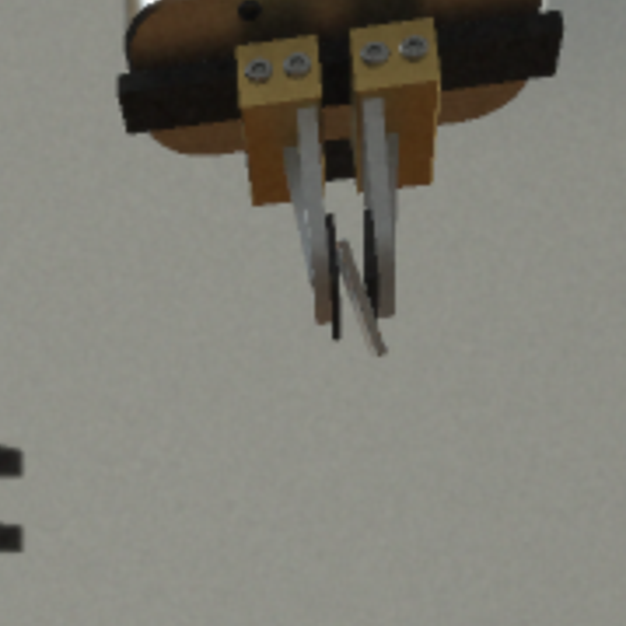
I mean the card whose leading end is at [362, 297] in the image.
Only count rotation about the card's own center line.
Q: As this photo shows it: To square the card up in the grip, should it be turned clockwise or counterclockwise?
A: Clockwise

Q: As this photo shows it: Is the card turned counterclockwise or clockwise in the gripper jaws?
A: Counterclockwise

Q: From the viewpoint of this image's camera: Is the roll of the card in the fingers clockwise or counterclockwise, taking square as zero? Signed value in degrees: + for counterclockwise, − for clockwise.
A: 15

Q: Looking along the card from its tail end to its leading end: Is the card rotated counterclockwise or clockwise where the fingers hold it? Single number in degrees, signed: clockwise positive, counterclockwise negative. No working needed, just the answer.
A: 15
